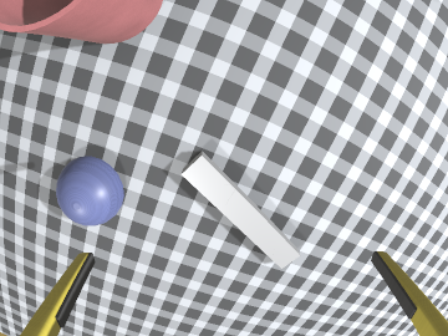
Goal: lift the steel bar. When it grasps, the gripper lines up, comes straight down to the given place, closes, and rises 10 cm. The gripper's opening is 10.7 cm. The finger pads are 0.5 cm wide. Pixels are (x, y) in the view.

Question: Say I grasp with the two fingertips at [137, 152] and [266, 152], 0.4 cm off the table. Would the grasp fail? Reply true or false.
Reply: true
